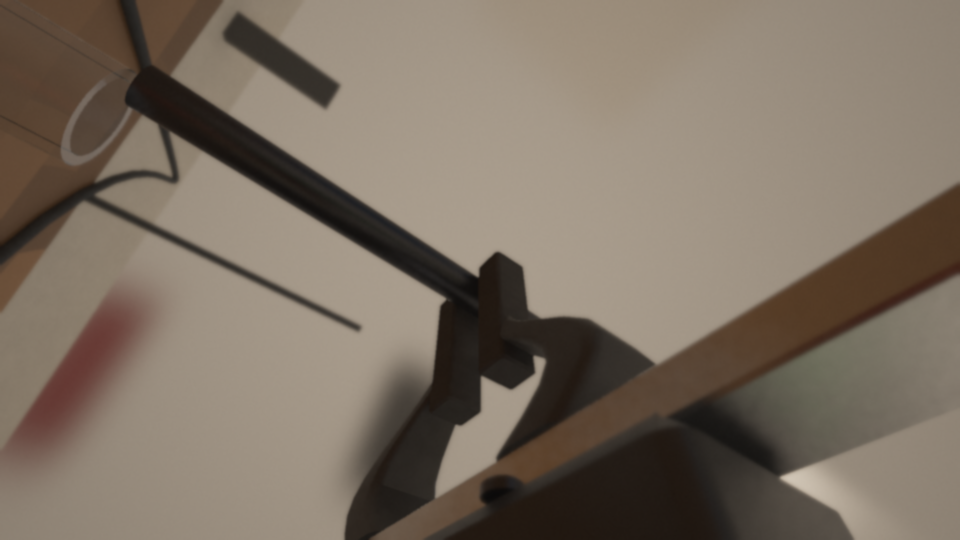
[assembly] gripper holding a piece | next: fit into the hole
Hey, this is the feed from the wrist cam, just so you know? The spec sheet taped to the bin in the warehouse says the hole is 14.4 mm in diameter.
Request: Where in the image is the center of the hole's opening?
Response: (102, 117)
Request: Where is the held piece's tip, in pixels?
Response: (141, 85)
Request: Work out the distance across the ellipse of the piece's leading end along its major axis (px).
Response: 49 px
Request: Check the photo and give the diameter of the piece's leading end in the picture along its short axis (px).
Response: 20 px
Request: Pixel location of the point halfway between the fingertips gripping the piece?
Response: (479, 287)
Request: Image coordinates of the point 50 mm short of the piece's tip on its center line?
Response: (397, 247)
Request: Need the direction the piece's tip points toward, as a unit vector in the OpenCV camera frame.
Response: [-0.77, -0.51, -0.39]
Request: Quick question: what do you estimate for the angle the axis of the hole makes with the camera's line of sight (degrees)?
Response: 71°
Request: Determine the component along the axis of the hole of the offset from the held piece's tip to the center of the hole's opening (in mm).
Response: 1.5 mm
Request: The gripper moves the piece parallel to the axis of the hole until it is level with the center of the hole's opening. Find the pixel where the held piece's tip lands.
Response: (131, 79)
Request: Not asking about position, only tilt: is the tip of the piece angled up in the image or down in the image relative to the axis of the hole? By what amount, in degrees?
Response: Up, 2°
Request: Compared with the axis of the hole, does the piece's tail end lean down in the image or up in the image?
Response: Down
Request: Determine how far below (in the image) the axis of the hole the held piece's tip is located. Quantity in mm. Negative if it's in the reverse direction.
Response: -7.5
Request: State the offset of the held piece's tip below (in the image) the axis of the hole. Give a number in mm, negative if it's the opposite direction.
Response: -7.5
